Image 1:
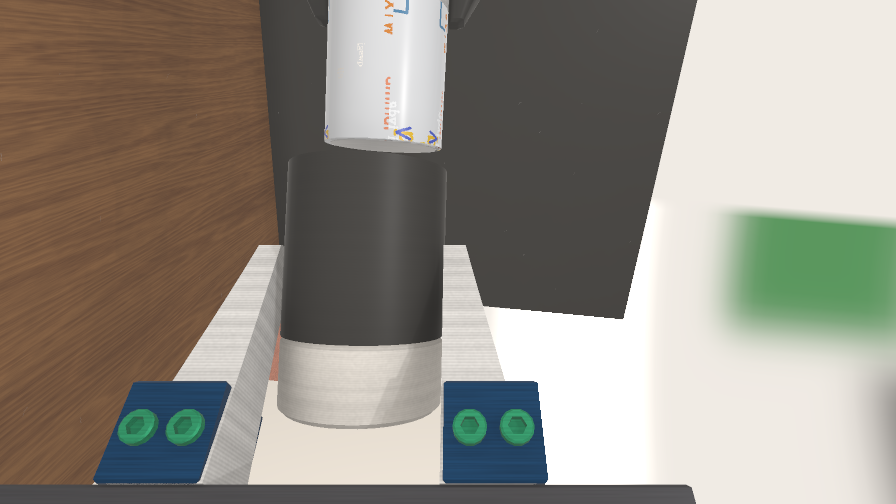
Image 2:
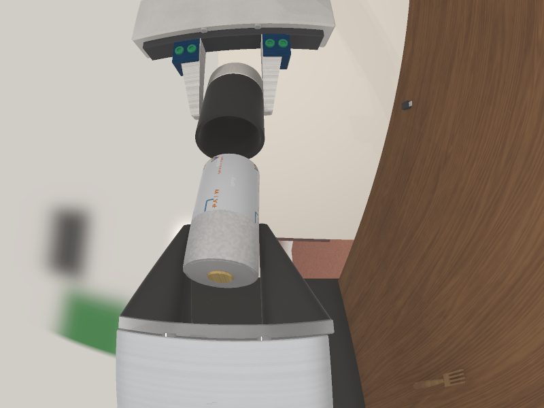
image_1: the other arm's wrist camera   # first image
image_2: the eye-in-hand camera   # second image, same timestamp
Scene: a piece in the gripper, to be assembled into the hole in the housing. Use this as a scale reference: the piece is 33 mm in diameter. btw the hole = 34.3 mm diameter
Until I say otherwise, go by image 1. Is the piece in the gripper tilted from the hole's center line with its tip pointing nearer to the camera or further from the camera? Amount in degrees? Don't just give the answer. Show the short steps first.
Tip at (383,146)
30 mm back along its center line: (388,38)
If it were straight, that would be at (387,45)
The difference has a component of 7.6 px nearer to the camera
At about 1.66 px/mm, that's 7.6 / 1.66 = 4.6 mm
Its back end leans asin(4.6 / 30) = 9° that way, so its tip points further from the camera
Answer: 9° further
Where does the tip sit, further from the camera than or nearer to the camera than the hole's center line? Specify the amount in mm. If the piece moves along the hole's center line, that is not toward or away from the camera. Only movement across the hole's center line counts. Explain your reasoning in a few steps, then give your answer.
Image 1: tip at (383,146), hole at (369,170)
Image 2: tip at (231,175), hole at (229,140)
Let g be the gap along the axis, d the offset away from image 1's camera, and s the offset to the right in image 1
s ≈ 3.4 mm
In image 1 it looks 6.8 mm out along the axis: 0.98 g - 0.2 d = 6.8
In image 2 it looks 20.0 mm out along the axis: 0.7 g + 0.67 d + 0.23 s = 20.0
Solving: g = 10.5 mm, d = 17.7 mm
Answer: 17.7 mm further
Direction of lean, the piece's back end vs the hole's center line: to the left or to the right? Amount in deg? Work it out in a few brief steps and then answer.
Tip at (383,146)
30 mm back along its center line: (388,38)
If it were straight, that would be at (387,45)
The difference has a component of 0.3 px to the right
At about 3.55 px/mm, that's 0.3 / 3.55 = 0.1 mm
Its back end leans asin(0.1 / 30) = 0° that way
Answer: 0°
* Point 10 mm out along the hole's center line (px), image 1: (371,130)
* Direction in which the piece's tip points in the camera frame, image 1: [-0.05, 0.99, 0.10]
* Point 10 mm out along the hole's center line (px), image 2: (228,153)
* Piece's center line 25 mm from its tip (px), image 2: (226,209)
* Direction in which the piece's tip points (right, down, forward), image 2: [-0.02, -0.78, 0.63]
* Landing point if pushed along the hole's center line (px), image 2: (232,161)
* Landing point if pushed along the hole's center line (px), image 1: (382,183)
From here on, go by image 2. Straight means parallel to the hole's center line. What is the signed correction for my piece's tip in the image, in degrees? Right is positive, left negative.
-3°
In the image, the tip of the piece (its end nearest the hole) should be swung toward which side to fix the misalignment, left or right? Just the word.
left
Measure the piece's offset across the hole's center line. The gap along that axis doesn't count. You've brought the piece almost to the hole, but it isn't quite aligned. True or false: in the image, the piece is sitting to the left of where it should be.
False
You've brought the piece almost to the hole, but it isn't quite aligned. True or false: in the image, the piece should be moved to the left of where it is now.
True
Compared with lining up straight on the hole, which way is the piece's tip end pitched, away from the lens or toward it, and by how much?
Away from the lens, 8°
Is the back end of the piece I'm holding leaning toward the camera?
Yes.
